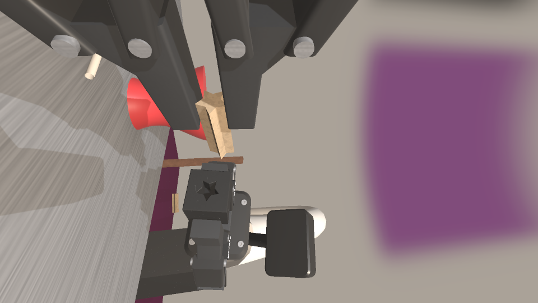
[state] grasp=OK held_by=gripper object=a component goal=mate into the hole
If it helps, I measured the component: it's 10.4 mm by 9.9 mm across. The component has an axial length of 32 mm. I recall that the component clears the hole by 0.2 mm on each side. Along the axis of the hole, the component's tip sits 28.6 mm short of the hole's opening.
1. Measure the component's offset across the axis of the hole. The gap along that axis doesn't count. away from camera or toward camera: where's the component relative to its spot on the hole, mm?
away from camera, 6.2 mm

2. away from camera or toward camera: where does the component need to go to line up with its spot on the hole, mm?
toward camera, 6.2 mm

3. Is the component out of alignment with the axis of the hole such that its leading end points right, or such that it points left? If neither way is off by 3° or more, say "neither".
Right

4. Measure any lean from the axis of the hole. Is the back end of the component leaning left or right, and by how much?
Left, 4°
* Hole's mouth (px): (208, 189)
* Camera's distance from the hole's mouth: 13.2 cm
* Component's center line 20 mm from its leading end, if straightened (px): (220, 120)
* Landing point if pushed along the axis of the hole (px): (225, 175)
